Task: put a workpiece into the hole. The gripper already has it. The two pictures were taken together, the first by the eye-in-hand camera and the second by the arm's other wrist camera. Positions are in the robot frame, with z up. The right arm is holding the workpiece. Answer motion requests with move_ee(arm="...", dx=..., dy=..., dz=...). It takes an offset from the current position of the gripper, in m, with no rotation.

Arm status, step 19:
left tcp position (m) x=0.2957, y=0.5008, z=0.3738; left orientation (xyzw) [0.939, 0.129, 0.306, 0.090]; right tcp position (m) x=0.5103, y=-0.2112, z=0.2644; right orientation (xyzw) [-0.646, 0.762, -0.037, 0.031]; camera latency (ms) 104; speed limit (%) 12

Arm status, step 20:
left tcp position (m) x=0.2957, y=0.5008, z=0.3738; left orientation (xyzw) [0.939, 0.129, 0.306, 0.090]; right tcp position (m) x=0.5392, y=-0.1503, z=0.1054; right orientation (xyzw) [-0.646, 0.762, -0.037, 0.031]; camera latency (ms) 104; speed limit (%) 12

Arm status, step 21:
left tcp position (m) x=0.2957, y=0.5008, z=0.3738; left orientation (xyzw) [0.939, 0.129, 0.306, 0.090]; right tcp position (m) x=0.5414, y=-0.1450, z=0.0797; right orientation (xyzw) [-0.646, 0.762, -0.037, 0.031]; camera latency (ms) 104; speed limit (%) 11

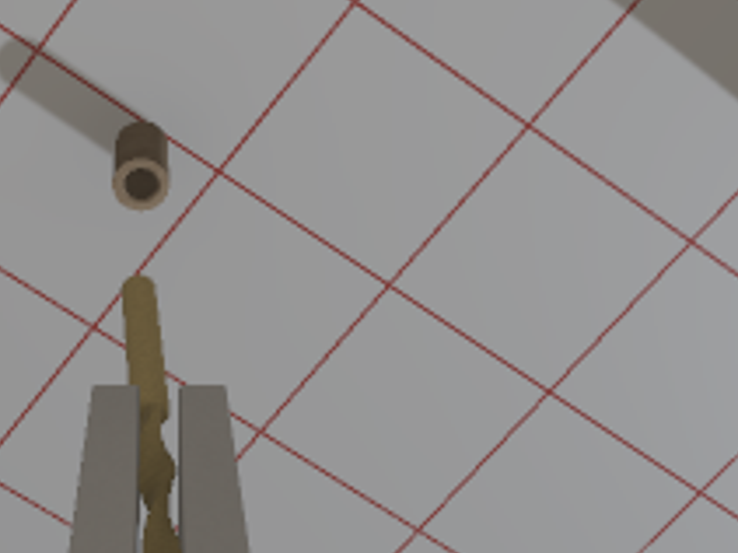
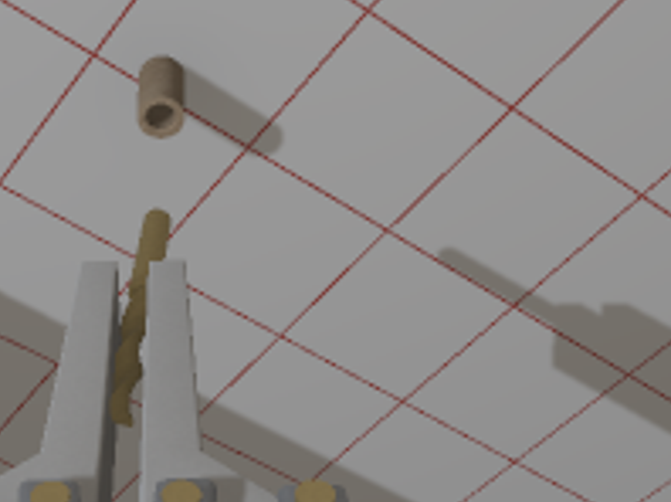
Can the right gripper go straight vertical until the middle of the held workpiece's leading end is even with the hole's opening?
move_ee(arm="right", dx=0.0000, dy=0.0000, dz=-0.0336)
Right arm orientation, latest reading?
[-0.646, 0.762, -0.037, 0.031]
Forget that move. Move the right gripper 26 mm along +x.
move_ee(arm="right", dx=0.0260, dy=0.0000, dz=0.0000)
